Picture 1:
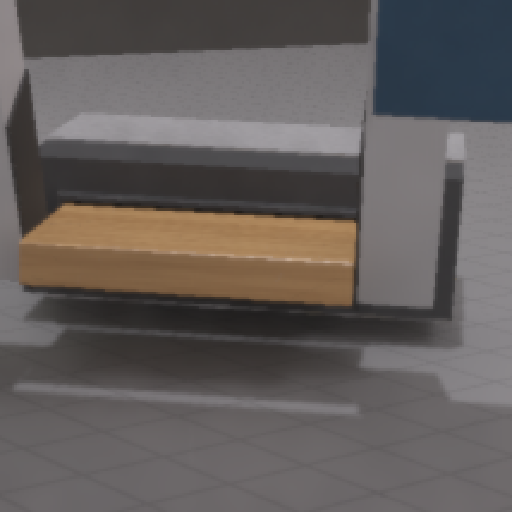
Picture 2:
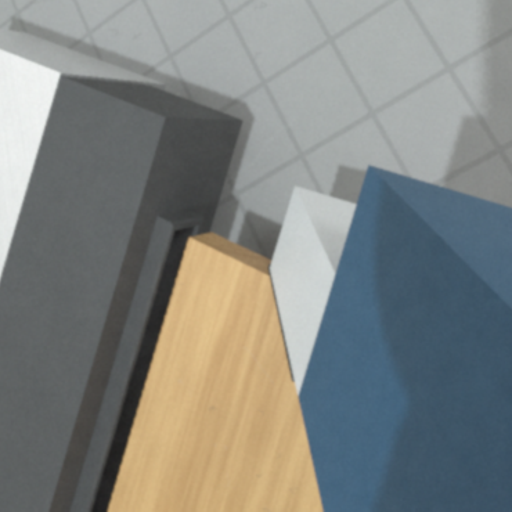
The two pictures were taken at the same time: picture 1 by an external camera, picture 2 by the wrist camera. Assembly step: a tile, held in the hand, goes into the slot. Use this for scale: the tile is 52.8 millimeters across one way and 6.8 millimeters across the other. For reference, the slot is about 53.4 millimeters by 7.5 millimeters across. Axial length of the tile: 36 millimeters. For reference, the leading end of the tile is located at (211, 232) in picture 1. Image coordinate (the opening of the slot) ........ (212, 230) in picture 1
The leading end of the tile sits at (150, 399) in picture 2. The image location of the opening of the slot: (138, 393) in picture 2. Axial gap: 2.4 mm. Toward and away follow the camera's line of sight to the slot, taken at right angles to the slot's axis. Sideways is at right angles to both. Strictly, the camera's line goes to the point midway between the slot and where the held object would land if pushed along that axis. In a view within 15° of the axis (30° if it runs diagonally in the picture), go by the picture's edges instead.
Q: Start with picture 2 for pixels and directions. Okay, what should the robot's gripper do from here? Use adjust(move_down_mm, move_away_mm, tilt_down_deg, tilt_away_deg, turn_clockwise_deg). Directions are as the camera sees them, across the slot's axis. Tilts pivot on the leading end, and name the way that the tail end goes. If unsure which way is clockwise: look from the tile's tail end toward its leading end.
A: adjust(0.2, 0.2, 0, 0, 0)
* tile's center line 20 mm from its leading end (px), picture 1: (196, 254)
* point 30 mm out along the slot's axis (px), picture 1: (188, 265)
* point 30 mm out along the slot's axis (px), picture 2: (312, 504)
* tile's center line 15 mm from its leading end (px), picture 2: (233, 452)
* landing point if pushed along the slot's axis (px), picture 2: (138, 392)
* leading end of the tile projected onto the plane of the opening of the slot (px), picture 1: (213, 230)

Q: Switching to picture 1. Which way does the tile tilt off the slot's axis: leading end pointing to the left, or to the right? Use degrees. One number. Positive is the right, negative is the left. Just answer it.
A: 0
